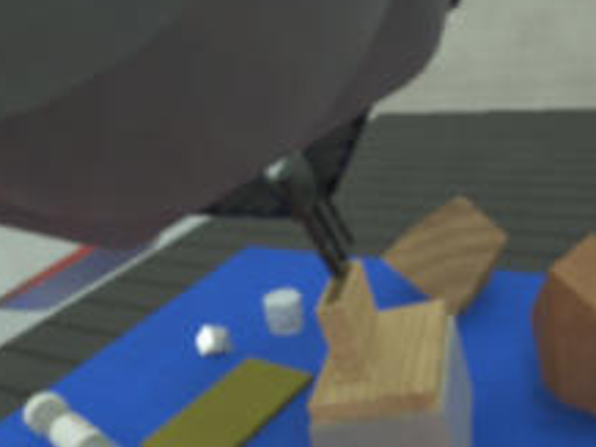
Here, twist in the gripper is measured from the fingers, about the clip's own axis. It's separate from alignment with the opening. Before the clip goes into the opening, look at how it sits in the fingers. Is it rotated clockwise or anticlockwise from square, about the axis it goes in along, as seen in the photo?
It's rotated clockwise from square.
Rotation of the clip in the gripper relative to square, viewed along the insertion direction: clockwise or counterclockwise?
Clockwise
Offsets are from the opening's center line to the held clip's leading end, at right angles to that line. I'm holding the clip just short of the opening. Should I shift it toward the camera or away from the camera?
I should shift it toward the camera.
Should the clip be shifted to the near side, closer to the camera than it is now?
Yes
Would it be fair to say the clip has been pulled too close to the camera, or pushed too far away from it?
pushed
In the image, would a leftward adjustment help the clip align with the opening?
Yes
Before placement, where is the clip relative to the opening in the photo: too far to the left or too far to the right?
It's too far to the right.
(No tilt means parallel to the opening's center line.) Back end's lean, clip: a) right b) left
b
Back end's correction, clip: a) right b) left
a
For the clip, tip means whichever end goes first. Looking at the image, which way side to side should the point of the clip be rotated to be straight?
Left
